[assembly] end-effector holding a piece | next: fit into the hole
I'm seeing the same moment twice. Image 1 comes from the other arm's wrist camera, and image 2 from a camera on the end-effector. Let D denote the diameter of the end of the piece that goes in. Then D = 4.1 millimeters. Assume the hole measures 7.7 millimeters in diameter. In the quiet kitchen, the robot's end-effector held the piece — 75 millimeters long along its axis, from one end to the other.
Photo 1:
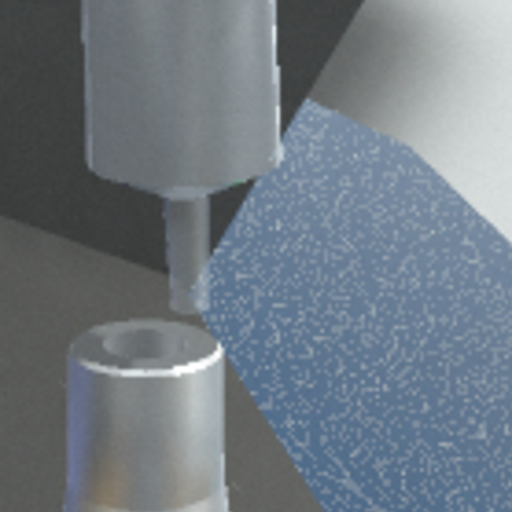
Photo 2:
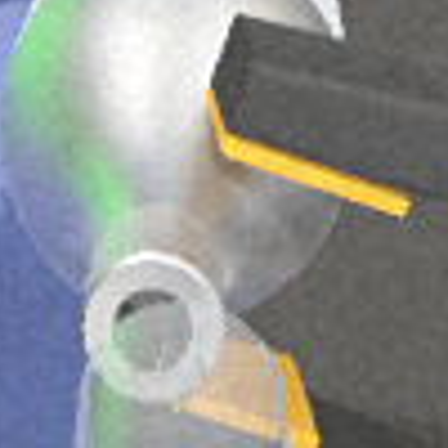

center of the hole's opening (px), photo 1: (145, 343)
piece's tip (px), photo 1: (189, 307)
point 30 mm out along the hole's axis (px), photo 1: (144, 4)
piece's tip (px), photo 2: (181, 316)
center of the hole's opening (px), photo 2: (152, 330)
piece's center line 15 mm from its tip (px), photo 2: (181, 420)
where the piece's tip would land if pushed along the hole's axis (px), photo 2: (182, 297)
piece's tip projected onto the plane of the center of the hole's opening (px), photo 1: (190, 349)
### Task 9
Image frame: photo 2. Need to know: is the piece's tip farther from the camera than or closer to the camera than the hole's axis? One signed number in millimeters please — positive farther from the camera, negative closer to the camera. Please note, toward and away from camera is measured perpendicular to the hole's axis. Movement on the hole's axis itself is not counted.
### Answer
-3
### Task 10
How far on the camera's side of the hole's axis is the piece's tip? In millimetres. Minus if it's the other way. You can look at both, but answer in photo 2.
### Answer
3
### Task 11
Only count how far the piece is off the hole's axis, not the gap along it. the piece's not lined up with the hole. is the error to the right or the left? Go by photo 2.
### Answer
to the right
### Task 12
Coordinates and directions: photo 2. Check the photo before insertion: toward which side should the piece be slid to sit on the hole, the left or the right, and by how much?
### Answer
The left, 3 mm
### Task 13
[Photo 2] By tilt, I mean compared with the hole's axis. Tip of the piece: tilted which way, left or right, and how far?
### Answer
3° to the left
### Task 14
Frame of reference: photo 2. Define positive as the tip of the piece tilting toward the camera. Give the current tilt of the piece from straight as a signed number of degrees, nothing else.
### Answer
3
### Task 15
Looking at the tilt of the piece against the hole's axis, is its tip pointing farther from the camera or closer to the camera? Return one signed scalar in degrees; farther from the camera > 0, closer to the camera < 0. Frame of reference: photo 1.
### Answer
4
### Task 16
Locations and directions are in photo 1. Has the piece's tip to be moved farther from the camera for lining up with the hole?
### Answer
yes
